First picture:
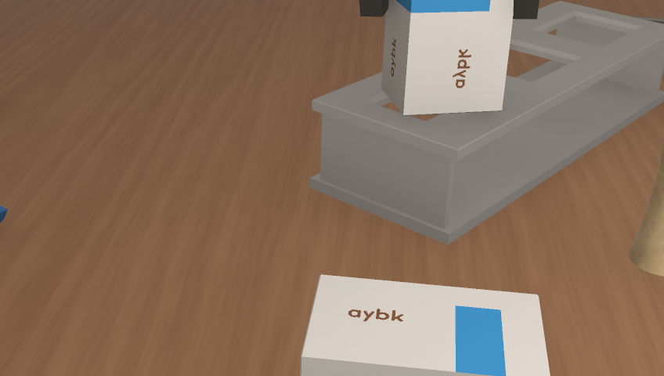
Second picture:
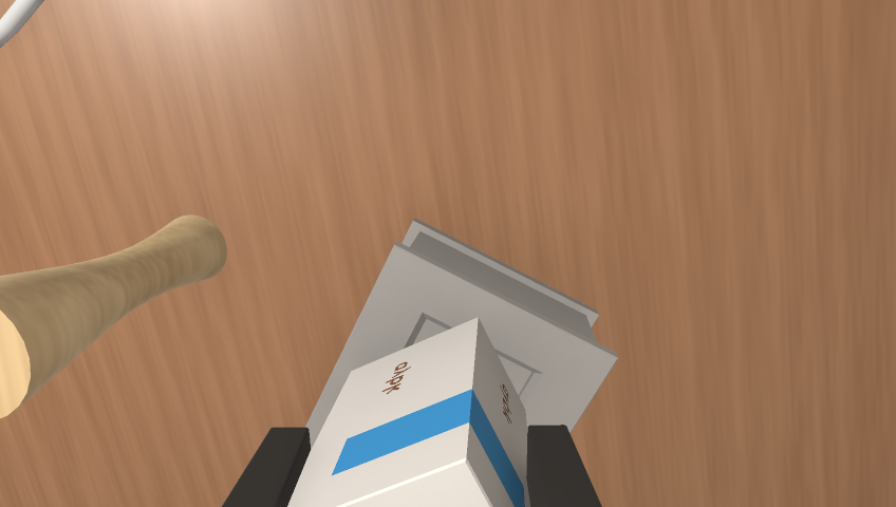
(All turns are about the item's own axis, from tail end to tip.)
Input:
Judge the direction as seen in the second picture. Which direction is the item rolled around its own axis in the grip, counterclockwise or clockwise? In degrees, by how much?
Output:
25° counterclockwise
